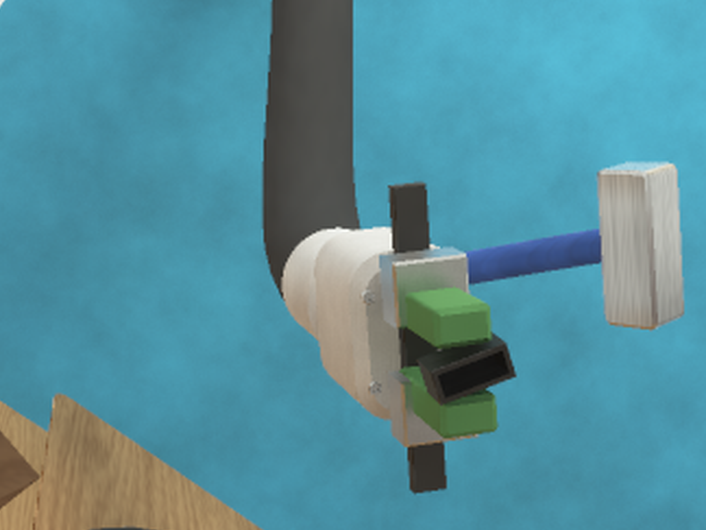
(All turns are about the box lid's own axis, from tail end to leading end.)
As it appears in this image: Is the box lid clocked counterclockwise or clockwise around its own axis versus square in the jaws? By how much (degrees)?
Counterclockwise, 14.2 deg
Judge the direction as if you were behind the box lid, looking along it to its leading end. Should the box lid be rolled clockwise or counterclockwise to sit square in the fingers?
Counterclockwise
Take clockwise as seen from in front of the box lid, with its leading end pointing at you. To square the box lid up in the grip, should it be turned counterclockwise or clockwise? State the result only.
Clockwise
